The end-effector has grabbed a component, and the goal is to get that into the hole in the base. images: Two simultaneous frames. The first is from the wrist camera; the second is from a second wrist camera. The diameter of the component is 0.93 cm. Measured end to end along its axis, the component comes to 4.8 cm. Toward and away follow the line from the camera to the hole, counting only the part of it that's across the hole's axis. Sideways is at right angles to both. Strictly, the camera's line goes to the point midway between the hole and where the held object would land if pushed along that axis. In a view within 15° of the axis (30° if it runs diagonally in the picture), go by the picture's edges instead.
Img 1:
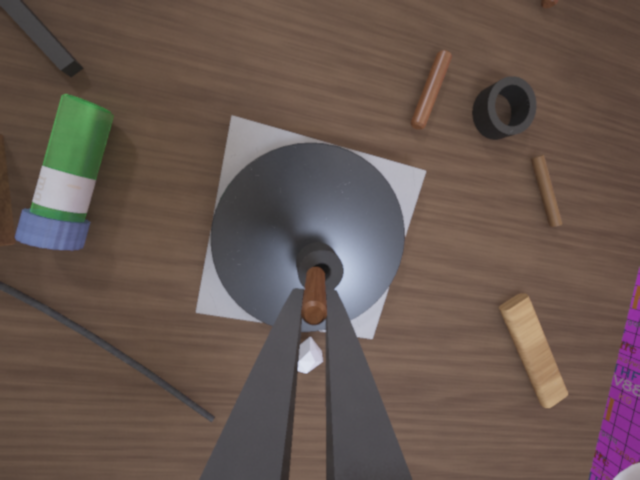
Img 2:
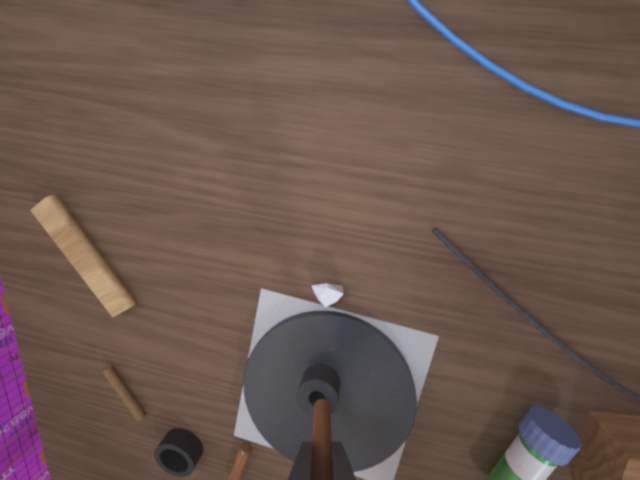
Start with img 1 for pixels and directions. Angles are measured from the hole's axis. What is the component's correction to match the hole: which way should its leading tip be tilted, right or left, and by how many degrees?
Left, 6 degrees
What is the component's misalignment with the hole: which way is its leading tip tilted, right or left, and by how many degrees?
Right, 6 degrees
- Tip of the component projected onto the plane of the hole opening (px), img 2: (323, 400)
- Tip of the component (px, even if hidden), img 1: (315, 274)
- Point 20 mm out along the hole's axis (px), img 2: (310, 426)
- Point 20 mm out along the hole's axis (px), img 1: (327, 288)
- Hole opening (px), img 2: (317, 399)
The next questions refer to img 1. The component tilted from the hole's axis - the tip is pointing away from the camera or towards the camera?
Away
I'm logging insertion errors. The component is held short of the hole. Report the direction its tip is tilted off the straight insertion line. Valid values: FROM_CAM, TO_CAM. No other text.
FROM_CAM
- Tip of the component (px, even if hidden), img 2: (322, 404)
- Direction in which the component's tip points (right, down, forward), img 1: [-0.01, -0.16, 0.99]
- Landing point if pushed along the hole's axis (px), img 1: (314, 272)
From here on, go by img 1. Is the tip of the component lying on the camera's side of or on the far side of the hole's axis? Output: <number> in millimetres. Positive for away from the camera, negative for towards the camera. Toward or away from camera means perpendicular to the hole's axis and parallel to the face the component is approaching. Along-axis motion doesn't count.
-1
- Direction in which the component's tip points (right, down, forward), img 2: [0.01, -0.23, 0.97]
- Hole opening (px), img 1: (321, 272)
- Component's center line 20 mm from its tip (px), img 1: (315, 287)
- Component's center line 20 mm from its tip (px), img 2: (322, 435)
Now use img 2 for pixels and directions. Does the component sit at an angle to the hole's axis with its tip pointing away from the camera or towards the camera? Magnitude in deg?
3° towards
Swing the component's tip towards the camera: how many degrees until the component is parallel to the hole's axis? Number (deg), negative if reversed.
-3
